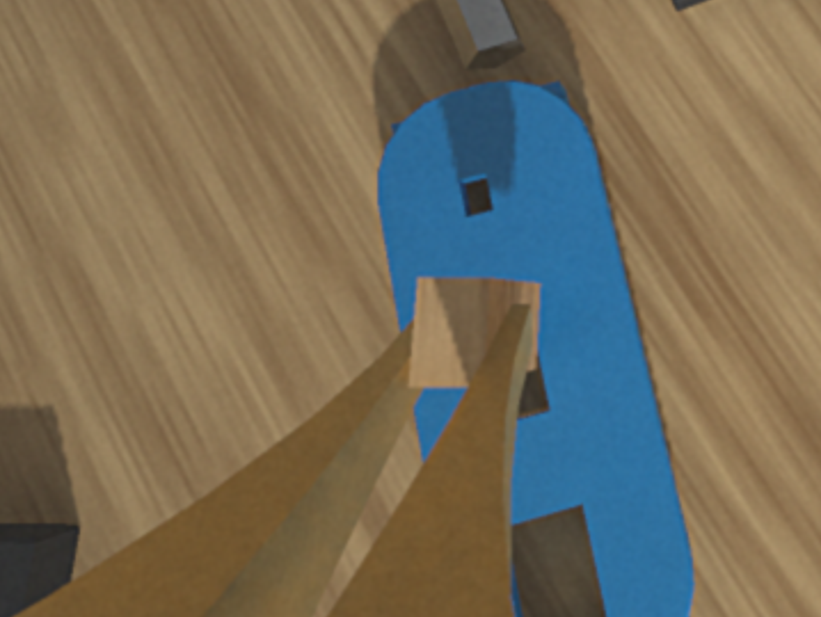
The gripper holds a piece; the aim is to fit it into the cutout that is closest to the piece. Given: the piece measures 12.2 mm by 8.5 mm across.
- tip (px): (509,325)
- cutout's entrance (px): (512,377)
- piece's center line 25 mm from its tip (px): (458,330)
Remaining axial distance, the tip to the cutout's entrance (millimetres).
Can't tell exactly from nearly end-on: probably 11 to 26 mm. A side view would settle it.
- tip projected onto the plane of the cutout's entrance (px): (528,323)
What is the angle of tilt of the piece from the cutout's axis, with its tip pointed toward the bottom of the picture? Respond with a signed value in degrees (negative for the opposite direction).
0
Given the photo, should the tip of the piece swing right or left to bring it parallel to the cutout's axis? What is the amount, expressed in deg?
0°
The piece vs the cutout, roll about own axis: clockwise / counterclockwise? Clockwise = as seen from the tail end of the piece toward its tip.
clockwise
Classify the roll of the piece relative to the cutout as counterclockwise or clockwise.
clockwise
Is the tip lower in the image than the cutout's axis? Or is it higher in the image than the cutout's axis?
higher
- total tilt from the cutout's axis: 0°
